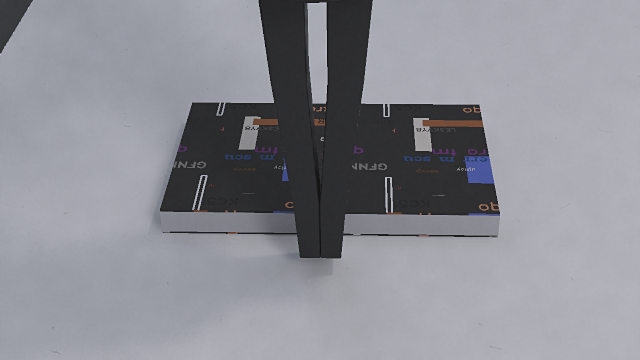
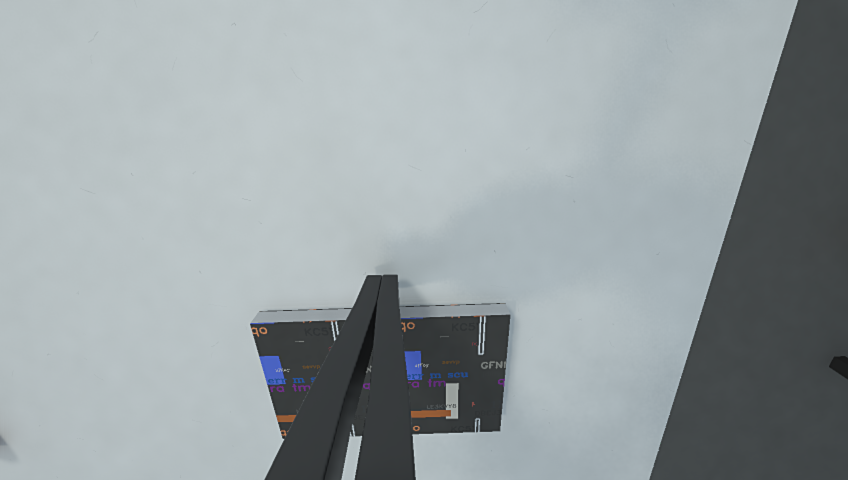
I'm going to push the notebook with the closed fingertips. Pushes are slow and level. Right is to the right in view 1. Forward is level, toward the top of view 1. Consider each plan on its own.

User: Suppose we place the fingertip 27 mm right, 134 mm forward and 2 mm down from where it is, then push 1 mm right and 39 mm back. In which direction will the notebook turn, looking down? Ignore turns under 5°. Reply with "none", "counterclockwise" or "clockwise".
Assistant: clockwise

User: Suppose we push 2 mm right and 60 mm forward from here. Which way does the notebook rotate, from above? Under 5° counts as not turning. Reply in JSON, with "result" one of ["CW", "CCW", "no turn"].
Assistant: {"result": "no turn"}

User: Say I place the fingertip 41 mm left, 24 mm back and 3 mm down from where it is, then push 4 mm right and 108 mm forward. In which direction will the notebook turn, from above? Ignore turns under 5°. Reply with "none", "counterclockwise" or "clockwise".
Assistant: clockwise

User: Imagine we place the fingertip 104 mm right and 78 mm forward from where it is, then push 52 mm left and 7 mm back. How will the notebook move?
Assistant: It slides along with almost no turn.

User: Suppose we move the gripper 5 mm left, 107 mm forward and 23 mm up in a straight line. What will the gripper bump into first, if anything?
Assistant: The notebook

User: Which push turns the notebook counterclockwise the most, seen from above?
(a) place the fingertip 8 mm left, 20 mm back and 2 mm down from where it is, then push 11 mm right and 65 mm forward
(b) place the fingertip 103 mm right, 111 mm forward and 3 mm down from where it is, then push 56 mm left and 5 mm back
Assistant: (b)

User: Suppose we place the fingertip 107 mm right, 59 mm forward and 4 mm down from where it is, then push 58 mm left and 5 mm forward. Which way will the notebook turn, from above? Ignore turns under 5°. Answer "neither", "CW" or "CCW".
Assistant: neither

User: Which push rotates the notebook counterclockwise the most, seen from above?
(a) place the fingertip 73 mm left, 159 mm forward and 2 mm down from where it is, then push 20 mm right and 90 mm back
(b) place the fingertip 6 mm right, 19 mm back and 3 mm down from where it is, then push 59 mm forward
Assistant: (a)

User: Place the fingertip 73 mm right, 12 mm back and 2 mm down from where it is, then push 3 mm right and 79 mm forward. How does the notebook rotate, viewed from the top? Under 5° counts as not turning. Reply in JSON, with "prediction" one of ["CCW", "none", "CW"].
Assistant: {"prediction": "CCW"}
